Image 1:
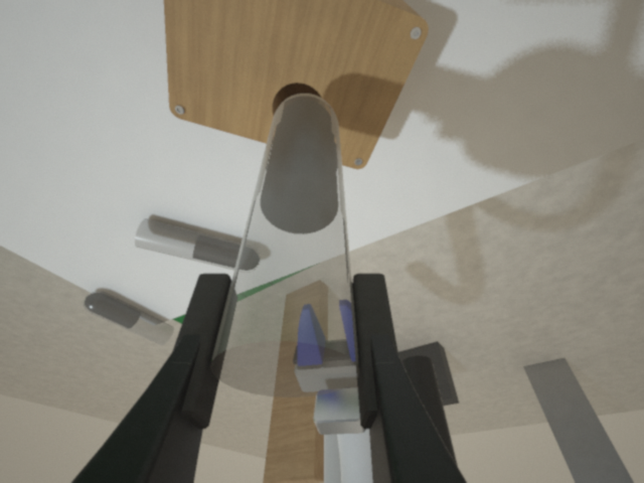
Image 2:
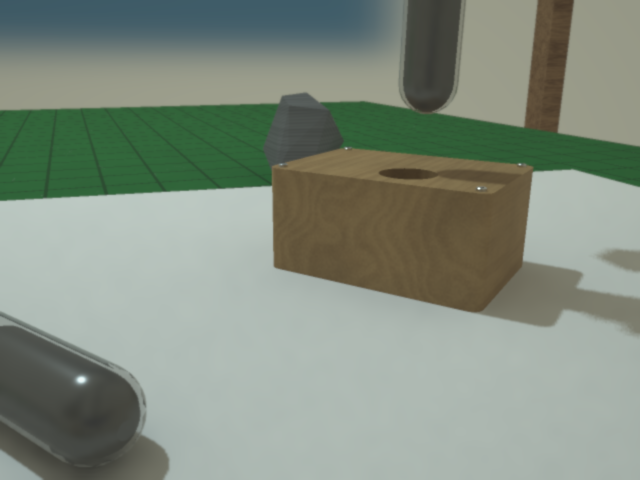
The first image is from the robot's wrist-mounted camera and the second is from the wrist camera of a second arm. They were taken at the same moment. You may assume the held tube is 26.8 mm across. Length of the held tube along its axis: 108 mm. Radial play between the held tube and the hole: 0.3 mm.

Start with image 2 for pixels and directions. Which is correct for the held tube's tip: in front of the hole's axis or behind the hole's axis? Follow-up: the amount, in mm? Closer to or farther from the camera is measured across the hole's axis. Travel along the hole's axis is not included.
Behind, 8.3 mm

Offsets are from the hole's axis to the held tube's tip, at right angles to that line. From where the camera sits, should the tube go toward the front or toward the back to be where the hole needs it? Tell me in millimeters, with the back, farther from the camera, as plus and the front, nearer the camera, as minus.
-8.3 mm

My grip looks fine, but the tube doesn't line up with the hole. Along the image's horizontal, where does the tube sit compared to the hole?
To the right of it.

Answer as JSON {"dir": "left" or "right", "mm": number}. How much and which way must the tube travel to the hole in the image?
{"dir": "left", "mm": 6.5}

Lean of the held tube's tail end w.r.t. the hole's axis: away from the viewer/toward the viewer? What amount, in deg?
Toward, 1.2°

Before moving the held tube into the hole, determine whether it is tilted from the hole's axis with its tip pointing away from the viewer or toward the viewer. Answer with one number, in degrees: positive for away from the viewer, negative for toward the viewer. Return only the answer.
+1.2

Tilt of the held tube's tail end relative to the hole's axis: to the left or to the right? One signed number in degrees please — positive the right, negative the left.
+1.0
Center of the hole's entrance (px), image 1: x=298, y=111
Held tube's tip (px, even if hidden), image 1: x=306, y=116
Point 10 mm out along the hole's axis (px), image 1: x=297, y=119
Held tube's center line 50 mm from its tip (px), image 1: x=301, y=185
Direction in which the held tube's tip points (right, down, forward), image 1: [0.00, -0.72, 0.69]
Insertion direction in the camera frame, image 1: [0.02, -0.71, 0.70]
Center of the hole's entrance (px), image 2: x=408, y=173
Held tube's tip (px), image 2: x=425, y=113
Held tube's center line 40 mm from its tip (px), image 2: x=433, y=20
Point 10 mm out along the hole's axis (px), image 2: x=409, y=152
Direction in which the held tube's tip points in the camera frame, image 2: [-0.02, 0.95, 0.32]
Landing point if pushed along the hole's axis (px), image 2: x=422, y=170
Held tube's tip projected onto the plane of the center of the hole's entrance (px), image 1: x=309, y=93

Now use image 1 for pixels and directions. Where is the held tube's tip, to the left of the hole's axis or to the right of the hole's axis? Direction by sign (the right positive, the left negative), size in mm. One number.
+3.9

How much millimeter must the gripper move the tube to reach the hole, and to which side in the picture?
3.9 mm to the left
